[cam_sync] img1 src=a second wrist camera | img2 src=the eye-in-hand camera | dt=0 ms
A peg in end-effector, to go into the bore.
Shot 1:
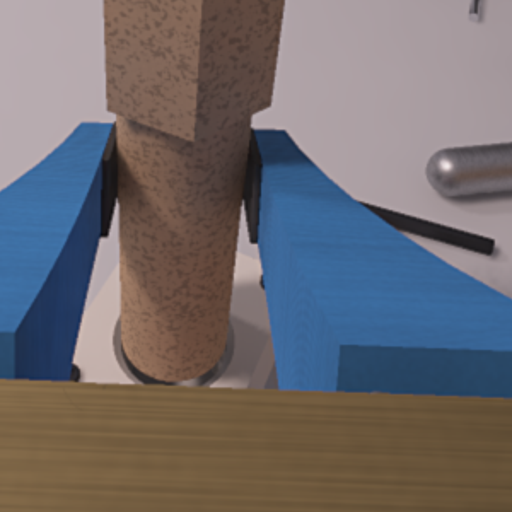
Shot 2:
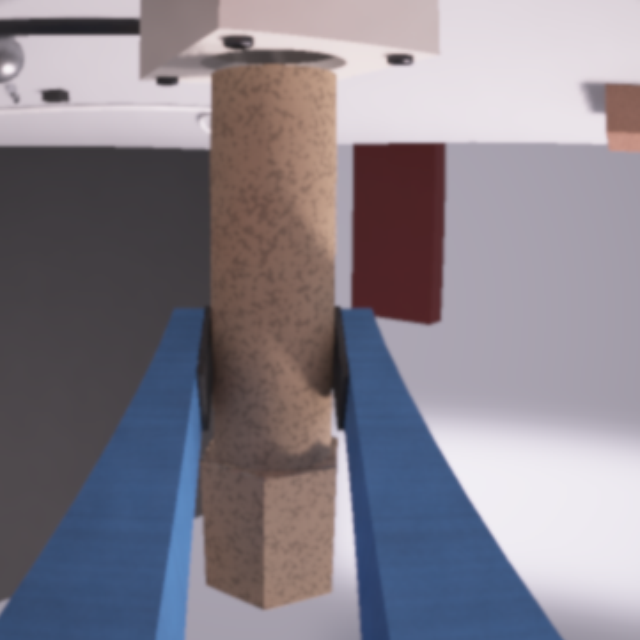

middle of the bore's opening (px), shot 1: x=173, y=337
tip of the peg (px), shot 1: x=174, y=331
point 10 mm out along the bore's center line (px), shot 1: x=174, y=313
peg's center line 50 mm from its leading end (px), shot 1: x=180, y=192
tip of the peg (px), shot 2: x=273, y=75
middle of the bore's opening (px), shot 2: x=273, y=63
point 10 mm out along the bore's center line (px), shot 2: x=273, y=110
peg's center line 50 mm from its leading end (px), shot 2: x=272, y=314
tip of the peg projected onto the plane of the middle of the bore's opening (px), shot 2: x=273, y=62
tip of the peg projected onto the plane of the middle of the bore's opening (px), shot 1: x=173, y=337
